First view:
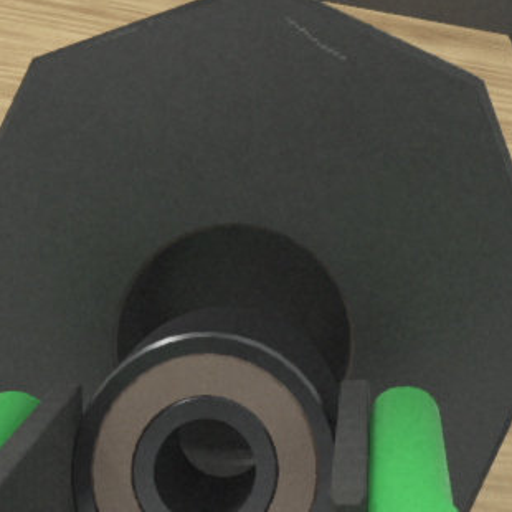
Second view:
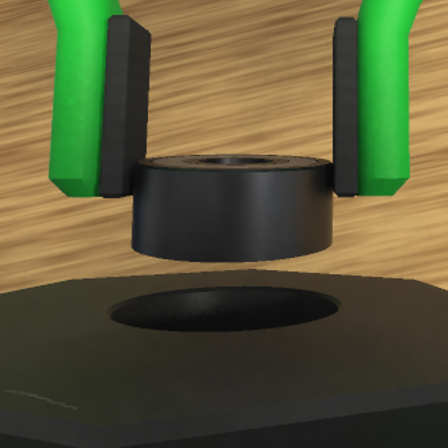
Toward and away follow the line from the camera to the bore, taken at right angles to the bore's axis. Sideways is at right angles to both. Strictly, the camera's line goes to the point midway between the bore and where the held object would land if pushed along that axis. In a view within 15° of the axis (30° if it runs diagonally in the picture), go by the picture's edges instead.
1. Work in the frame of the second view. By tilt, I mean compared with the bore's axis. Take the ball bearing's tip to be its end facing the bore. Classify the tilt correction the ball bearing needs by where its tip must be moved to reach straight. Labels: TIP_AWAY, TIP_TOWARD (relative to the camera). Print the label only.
TIP_TOWARD
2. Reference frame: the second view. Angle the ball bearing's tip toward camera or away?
toward
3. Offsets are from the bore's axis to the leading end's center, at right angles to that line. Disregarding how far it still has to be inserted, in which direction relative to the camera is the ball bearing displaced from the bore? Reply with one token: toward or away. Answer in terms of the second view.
away
